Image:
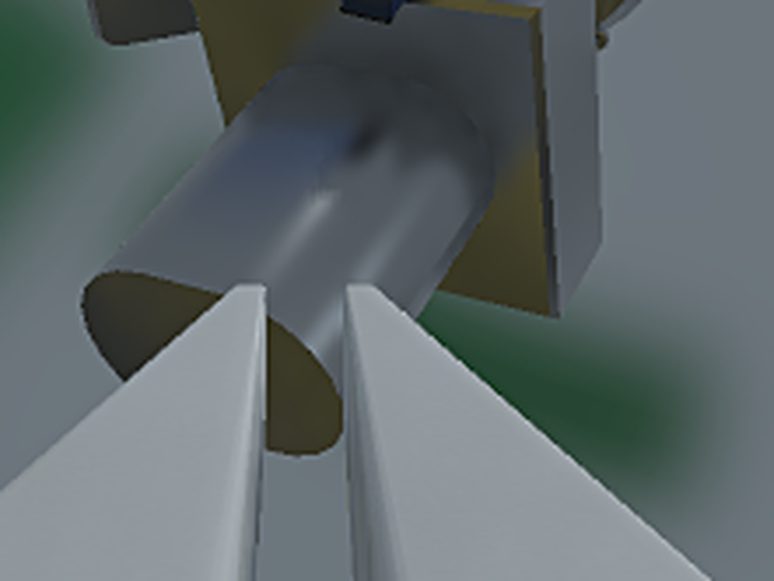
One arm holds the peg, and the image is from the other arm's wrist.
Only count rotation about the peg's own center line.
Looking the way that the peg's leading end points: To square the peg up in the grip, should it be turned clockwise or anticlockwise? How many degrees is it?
anticlockwise, 14°
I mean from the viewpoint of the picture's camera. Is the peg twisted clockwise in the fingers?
no
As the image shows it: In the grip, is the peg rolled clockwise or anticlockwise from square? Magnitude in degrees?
anticlockwise, 14°
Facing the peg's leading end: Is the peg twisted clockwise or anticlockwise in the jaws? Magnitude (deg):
anticlockwise, 14°
